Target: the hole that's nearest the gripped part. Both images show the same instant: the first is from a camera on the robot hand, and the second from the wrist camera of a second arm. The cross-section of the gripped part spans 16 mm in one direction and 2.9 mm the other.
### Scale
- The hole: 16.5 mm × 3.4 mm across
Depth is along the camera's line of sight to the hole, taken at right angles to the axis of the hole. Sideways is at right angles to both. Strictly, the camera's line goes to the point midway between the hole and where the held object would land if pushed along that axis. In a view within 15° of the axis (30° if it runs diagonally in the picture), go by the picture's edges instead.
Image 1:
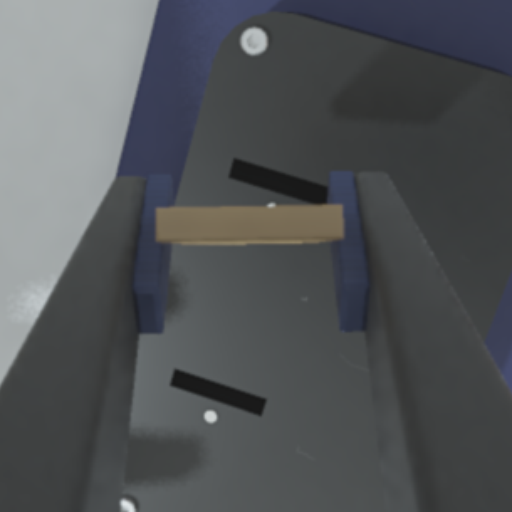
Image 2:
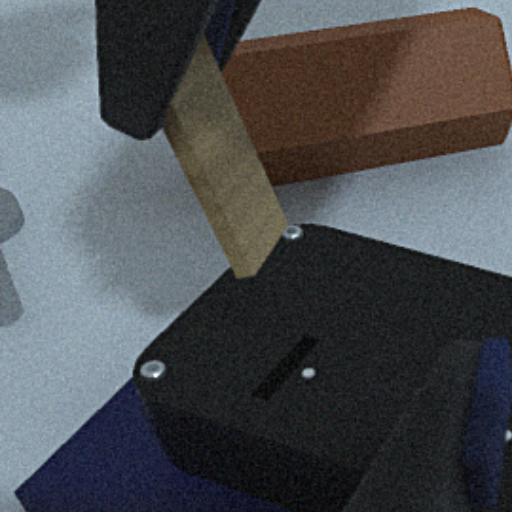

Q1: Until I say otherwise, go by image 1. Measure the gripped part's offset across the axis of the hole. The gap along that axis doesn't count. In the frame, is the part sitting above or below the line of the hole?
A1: Below

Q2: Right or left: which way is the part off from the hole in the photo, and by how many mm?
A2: Left, 0.6 mm

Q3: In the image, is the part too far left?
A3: Yes

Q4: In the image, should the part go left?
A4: No

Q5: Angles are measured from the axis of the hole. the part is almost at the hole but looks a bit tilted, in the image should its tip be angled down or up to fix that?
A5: its tip should be angled up.

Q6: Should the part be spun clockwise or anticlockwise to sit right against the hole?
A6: clockwise

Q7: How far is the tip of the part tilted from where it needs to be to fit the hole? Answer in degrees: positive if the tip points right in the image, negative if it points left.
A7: -8°

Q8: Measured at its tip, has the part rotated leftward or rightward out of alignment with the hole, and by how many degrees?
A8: Leftward, 8°

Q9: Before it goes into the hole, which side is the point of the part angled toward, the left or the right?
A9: It's angled toward the left.
